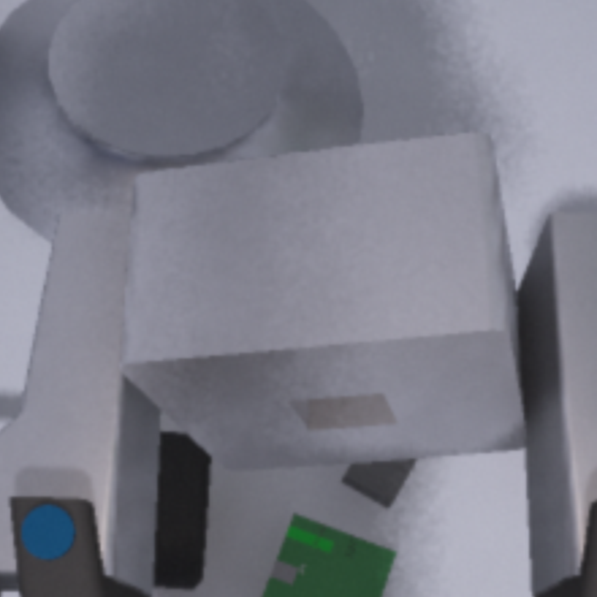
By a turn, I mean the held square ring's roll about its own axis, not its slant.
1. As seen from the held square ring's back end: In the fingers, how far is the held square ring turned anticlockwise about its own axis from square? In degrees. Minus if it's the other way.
+11.7

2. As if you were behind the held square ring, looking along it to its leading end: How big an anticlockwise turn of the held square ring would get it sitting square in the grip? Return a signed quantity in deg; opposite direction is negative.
-11.7

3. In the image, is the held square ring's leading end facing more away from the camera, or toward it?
Away

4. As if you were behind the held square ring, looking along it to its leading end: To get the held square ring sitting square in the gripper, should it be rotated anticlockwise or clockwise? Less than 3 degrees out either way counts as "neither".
Clockwise

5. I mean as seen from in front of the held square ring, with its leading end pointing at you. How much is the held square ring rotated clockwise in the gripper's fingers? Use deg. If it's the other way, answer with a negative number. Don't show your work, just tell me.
+11.7
